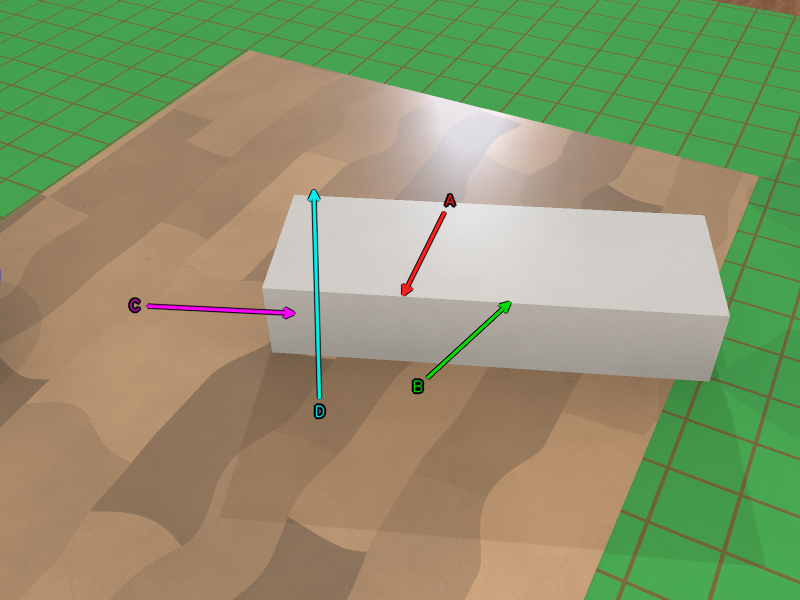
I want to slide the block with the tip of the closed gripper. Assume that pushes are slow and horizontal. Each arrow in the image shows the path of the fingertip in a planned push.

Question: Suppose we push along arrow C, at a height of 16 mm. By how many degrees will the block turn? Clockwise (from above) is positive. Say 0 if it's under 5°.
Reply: 0
